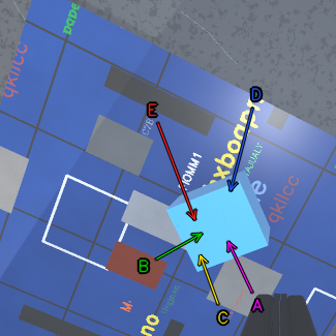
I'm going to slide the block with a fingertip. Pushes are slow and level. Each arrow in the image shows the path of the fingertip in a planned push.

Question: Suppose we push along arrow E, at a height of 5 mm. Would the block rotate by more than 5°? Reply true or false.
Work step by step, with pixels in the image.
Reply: The push goes from [157, 123] to [194, 219].
In the image, it goes mostly down.
The center of mass is at [221, 219]. Projected to the push's height, it's at [224, 214].
The push's line passes left of the center of mass.
Pushing down, left of the center of mass, turns it counterclockwise.
Answer: true
